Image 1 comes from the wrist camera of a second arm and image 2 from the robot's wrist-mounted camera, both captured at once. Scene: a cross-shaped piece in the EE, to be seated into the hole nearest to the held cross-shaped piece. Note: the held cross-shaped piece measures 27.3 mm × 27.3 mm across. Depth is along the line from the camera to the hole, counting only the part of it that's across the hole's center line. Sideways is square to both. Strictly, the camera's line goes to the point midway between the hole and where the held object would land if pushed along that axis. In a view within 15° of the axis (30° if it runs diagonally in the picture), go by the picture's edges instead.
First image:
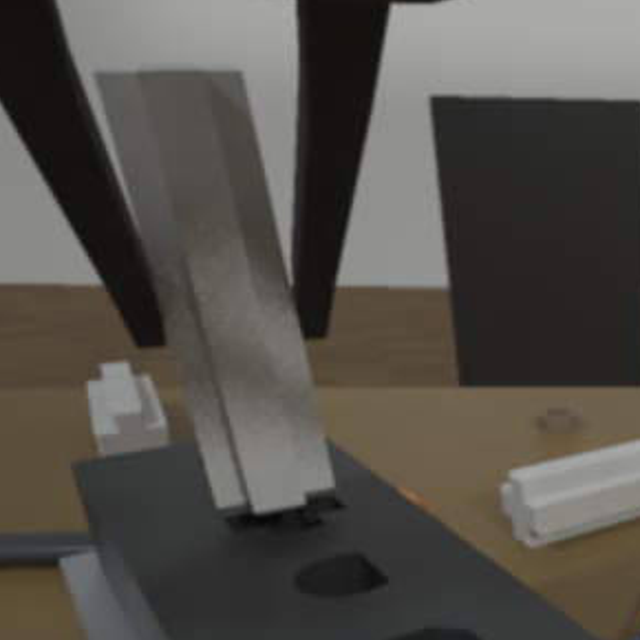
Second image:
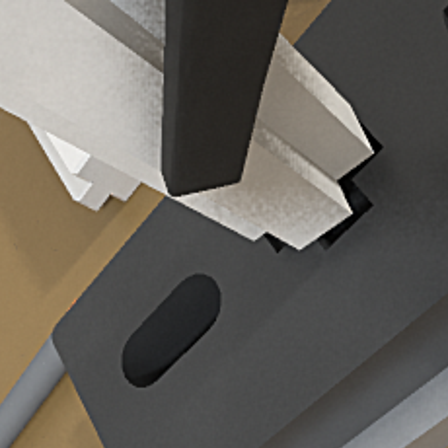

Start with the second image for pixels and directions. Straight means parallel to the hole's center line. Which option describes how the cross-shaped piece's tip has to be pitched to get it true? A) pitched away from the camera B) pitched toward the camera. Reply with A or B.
B
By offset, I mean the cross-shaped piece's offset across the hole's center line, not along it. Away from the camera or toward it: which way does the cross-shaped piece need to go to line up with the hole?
away
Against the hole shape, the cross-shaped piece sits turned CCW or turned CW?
CW
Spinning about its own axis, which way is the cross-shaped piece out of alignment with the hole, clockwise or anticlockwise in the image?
It's out clockwise.
